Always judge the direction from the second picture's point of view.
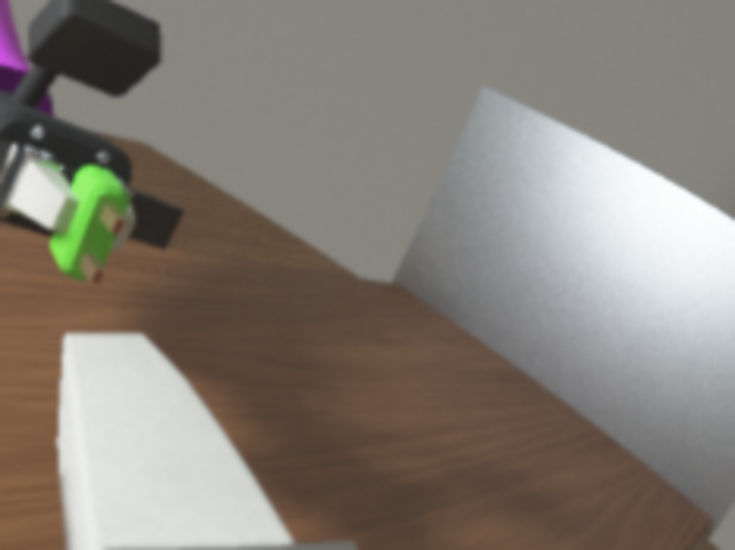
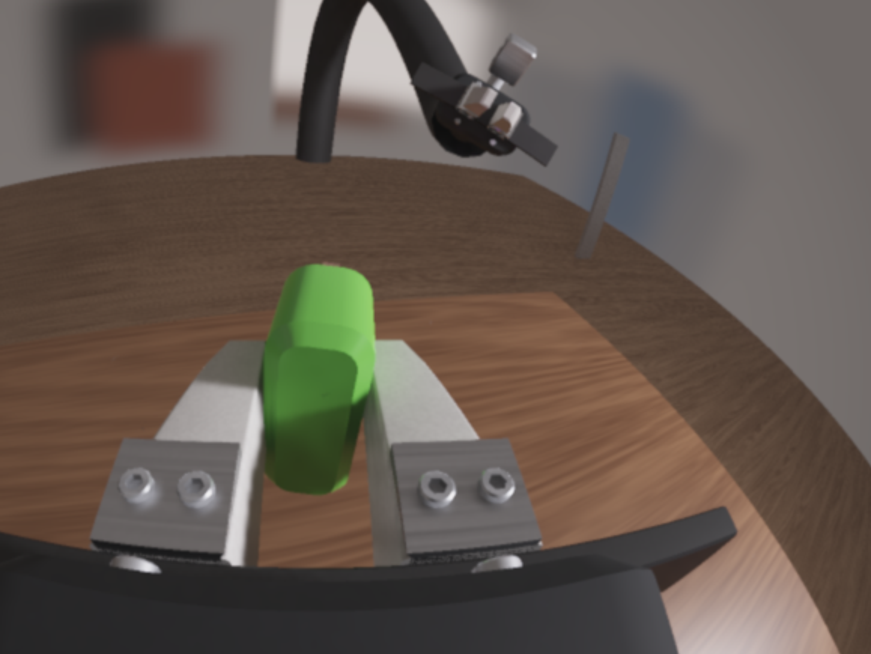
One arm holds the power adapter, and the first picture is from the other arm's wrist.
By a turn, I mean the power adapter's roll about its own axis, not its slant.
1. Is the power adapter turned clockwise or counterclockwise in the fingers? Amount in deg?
clockwise, 5°
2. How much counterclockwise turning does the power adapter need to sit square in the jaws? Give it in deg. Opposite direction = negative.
5
